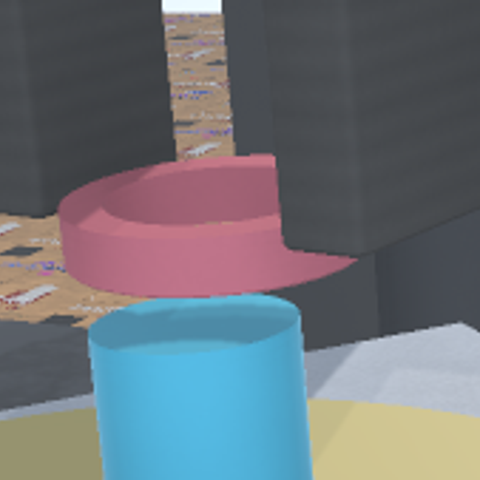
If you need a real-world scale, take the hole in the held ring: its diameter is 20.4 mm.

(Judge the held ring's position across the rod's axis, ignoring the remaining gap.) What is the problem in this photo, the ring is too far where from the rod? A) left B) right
B
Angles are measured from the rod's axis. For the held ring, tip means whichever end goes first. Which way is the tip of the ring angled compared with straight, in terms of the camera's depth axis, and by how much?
Away from the camera, 2°
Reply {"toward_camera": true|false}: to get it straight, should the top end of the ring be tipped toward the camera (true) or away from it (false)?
{"toward_camera": false}
